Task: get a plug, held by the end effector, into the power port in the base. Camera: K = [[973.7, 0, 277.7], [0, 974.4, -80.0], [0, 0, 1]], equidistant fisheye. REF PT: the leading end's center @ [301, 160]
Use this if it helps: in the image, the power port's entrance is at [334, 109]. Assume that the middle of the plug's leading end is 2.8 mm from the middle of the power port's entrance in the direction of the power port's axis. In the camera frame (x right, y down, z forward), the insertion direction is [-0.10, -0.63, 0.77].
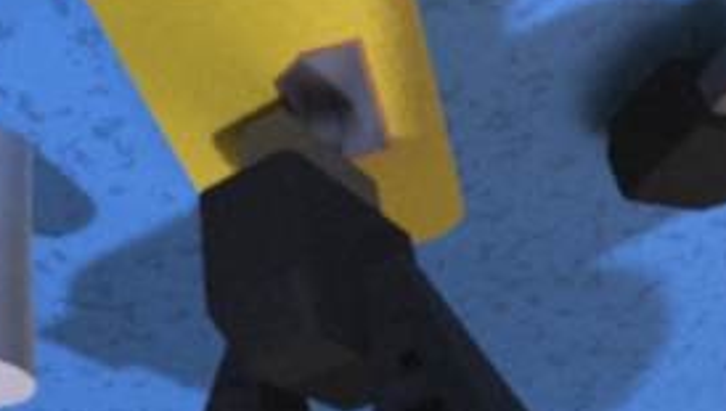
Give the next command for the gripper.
Turn the plug 21° clockwise, as seen from its tail end. Shift the plug 5 mm right and 5 mm closer to the camera. Then guide it straight in.
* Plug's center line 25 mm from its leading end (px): [329, 345]
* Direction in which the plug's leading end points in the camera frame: [-0.10, -0.63, 0.77]
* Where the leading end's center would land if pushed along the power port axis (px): [298, 142]
